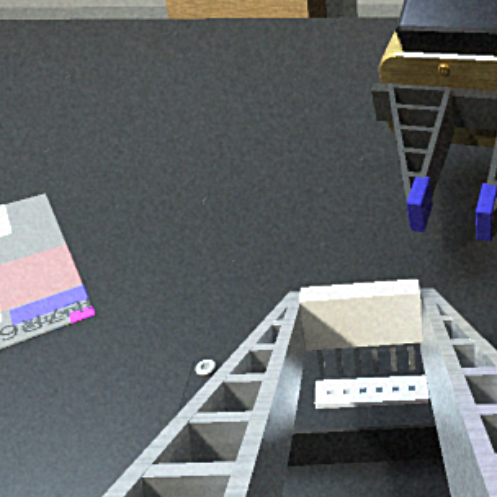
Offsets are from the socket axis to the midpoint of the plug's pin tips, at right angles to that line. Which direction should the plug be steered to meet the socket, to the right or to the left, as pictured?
It should be steered to the right.
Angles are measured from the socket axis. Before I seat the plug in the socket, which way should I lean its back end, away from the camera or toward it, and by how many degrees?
Toward the camera, by 3 degrees.
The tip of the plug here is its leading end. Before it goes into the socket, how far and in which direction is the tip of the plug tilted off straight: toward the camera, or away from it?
3° toward the camera
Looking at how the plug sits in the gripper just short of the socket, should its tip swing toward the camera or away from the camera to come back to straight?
Its tip should swing 3° away from the camera.
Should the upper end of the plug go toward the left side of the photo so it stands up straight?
No
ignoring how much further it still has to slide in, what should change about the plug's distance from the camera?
make it farther
